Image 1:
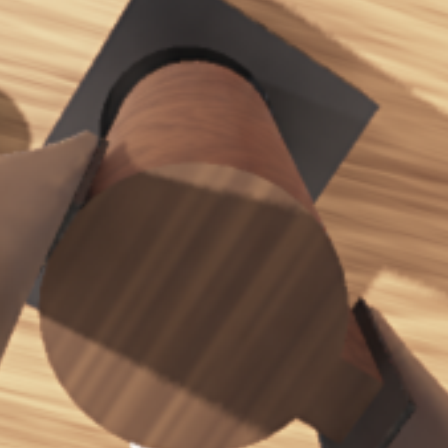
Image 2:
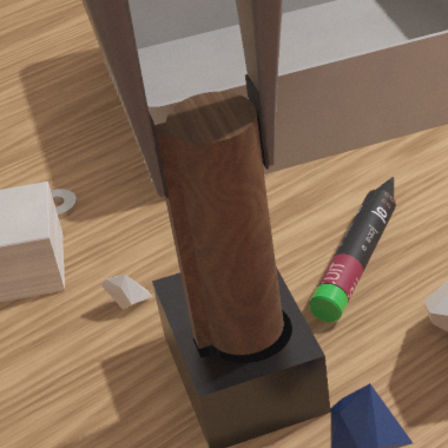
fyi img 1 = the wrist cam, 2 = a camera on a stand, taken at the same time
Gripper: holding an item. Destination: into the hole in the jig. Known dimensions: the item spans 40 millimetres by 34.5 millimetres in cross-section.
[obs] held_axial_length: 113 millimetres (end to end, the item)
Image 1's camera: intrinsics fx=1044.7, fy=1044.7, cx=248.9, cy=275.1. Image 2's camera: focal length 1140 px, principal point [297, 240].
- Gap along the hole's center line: 3.9 mm
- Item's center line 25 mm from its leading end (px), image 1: [194, 165]
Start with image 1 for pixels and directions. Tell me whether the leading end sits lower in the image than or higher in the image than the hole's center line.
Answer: Lower
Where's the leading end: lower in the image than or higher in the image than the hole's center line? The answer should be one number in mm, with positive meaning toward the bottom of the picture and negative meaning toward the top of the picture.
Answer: 0.9
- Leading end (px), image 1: [194, 143]
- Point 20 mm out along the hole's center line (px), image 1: [187, 152]
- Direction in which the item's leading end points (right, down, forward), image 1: [-0.05, -0.29, 0.96]
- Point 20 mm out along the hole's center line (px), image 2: [244, 299]
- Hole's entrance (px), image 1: [187, 136]
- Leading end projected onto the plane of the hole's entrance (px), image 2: [245, 332]
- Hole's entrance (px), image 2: [249, 331]
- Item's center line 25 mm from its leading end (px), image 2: [238, 285]
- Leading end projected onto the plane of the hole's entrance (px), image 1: [194, 140]
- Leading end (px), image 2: [244, 326]
